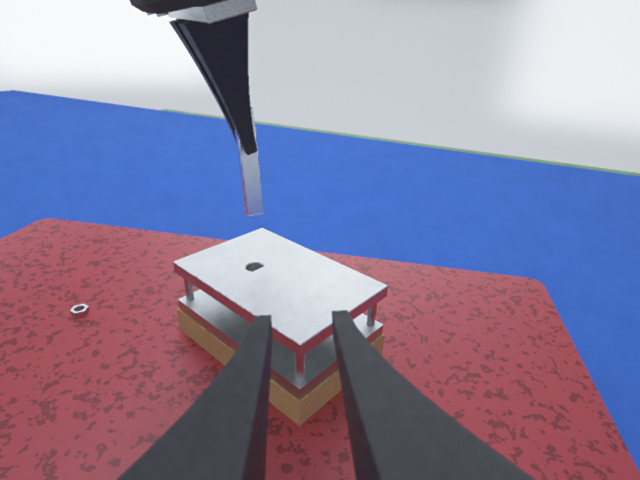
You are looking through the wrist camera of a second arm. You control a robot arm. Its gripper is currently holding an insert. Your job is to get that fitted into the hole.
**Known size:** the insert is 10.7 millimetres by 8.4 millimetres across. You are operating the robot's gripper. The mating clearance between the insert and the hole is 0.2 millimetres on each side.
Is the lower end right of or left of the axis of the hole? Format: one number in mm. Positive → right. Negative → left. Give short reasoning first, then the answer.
Lower end at (254, 213), hole at (254, 266)
Gap along the axis ≈ 35.5 mm
Pushed straight in, it lands at (256, 267)
Its miss has a component of 1.8 px right
Scale that way ≈ 1.66 px/mm
Offset = 1.8 / 1.66 = 1.1 mm
=> 1.1

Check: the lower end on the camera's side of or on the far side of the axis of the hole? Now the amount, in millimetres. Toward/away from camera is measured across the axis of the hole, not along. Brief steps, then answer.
Lower end at (254, 213), hole at (254, 266)
Gap along the axis ≈ 35.5 mm
Pushed straight in, it lands at (256, 267)
Its miss has a component of 1.0 px towards the camera
Scale that way ≈ 0.82 px/mm
Offset = 1.0 / 0.82 = 1.2 mm
=> camera's side, 1.2 mm

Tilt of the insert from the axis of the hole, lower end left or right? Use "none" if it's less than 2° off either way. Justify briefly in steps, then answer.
Lower end at (254, 213)
30 mm back along its center line: (248, 161)
If it were straight, that would be at (252, 162)
The difference has a component of 4.0 px left
At about 1.87 px/mm, that's 4.0 / 1.87 = 2.1 mm
Its upper end leans asin(2.1 / 30) = 4° that way, so its lower end points right
=> right

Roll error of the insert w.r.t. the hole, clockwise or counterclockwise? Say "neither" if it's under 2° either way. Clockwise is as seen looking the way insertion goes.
clockwise
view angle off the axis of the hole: 60°
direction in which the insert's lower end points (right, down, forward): [0.05, 0.92, 0.38]
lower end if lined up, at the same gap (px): (252, 212)
